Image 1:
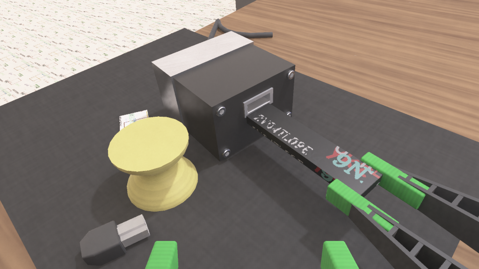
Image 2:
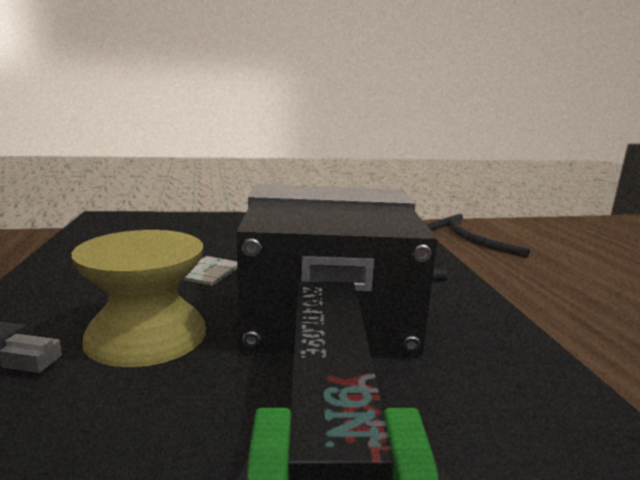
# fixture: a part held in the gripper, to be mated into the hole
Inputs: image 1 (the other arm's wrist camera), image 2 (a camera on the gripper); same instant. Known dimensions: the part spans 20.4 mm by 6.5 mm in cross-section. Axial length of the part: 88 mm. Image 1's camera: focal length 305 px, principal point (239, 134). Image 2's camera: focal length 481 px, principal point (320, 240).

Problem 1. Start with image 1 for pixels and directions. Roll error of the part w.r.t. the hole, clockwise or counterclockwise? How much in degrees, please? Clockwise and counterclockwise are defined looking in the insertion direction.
counterclockwise, 2 deg
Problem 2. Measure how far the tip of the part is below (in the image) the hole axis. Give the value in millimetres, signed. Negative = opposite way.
+6.3
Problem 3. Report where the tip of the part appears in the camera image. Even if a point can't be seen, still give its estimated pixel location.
(257, 112)
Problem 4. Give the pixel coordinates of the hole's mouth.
(259, 102)
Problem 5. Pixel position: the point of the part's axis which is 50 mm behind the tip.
(313, 150)
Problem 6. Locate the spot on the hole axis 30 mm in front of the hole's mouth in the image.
(290, 123)
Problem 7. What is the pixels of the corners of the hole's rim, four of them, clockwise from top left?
(247, 105), (270, 92), (270, 100), (247, 113)
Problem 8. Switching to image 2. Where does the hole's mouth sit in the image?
(337, 274)
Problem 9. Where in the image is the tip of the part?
(326, 289)
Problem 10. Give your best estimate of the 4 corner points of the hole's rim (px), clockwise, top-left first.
(309, 264), (365, 266), (364, 283), (309, 282)
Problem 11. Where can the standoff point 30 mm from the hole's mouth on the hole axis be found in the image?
(342, 311)
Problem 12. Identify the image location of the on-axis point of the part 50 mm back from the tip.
(332, 365)
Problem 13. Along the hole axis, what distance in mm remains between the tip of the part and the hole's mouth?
2.8 mm
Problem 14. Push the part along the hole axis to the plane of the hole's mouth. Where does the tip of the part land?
(325, 286)
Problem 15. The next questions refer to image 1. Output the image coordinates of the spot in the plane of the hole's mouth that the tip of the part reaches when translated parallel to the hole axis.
(254, 111)
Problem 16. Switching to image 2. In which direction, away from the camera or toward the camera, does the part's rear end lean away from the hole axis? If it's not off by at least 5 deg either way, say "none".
none
